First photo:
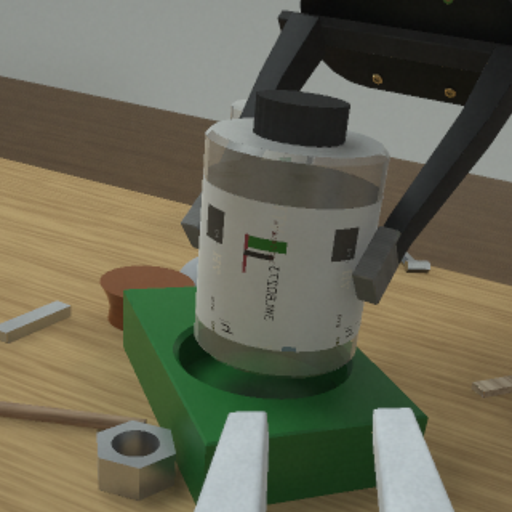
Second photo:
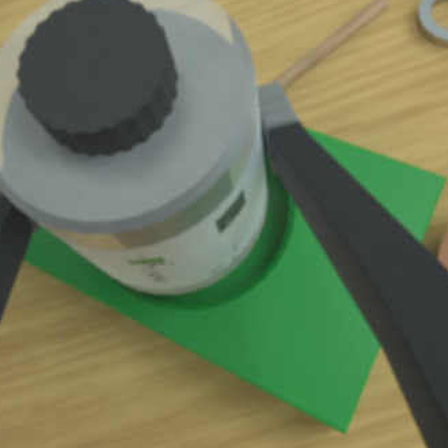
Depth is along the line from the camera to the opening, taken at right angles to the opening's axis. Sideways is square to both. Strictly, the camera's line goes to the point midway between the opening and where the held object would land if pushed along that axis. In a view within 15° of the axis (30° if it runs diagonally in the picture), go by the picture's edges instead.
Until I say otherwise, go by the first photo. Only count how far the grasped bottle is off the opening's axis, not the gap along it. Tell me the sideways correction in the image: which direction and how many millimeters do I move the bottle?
Left, 3.9 mm

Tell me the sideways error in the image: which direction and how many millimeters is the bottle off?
Right, 3.9 mm

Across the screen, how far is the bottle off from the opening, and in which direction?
3.9 mm to the right

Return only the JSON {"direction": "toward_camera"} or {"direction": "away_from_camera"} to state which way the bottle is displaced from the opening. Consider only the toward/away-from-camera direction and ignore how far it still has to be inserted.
{"direction": "toward_camera"}

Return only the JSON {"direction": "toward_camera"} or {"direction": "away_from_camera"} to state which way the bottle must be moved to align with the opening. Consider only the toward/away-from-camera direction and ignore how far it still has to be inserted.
{"direction": "away_from_camera"}
